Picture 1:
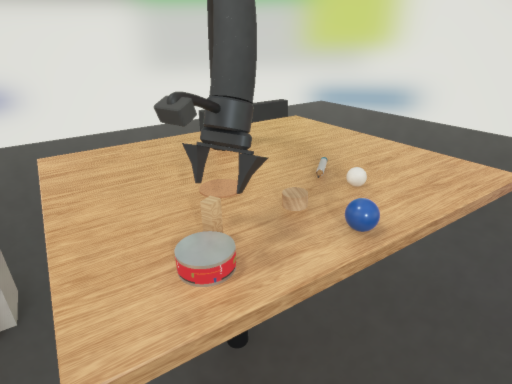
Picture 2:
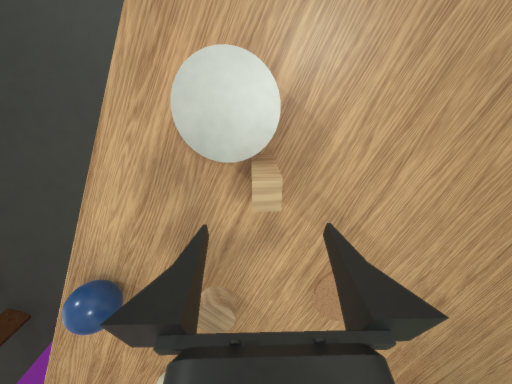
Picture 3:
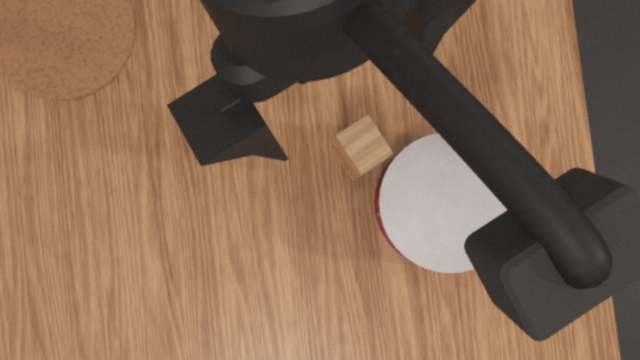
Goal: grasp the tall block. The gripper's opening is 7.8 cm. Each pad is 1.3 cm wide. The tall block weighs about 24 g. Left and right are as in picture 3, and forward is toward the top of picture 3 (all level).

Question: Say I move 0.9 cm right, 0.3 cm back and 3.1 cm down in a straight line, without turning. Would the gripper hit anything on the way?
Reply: No
